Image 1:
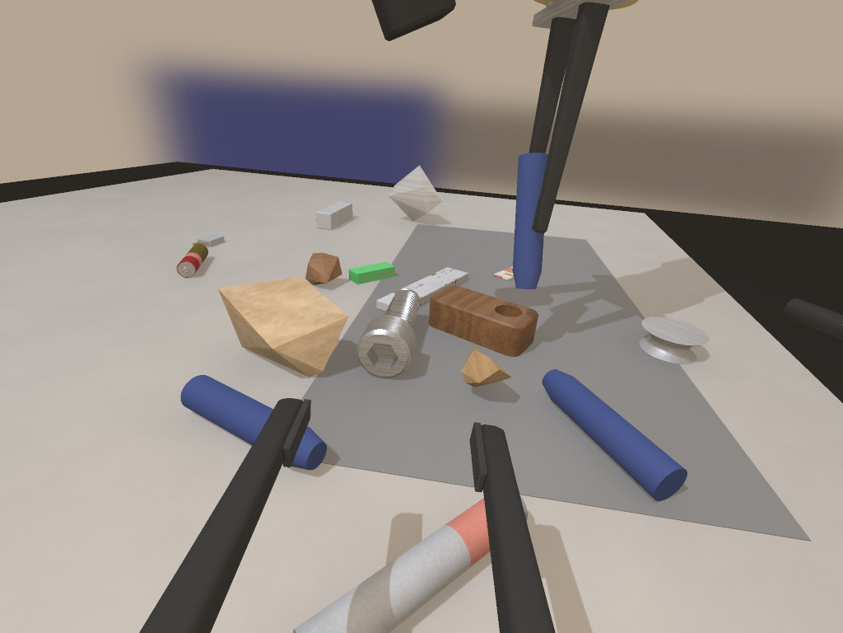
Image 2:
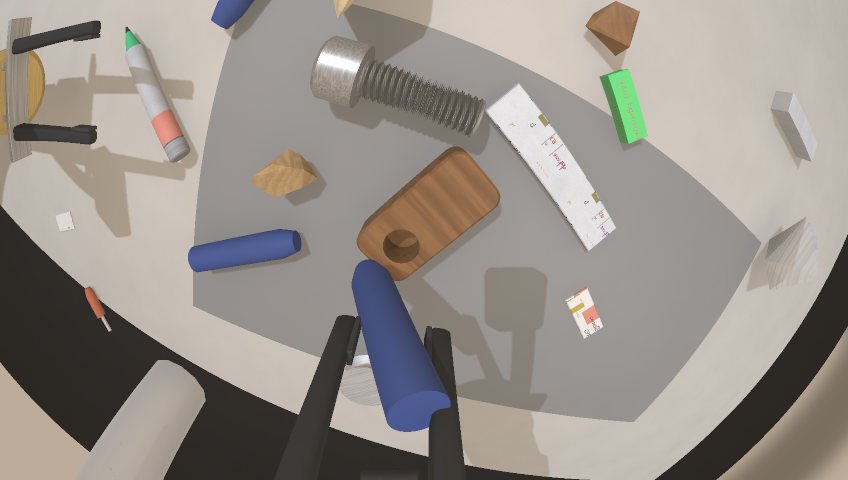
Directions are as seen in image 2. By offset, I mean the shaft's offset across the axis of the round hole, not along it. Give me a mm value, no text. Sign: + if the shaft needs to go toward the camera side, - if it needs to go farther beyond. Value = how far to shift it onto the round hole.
5.6
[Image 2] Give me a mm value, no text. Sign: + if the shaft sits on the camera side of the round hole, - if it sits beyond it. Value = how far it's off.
-5.6
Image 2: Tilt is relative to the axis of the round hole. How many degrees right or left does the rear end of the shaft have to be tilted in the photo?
17° left.
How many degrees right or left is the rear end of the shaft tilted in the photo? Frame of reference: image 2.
17° right.
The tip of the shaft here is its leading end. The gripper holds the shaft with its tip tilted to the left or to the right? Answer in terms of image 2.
The tip is tilted to the left.
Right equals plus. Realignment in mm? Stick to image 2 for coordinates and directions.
12.3 mm
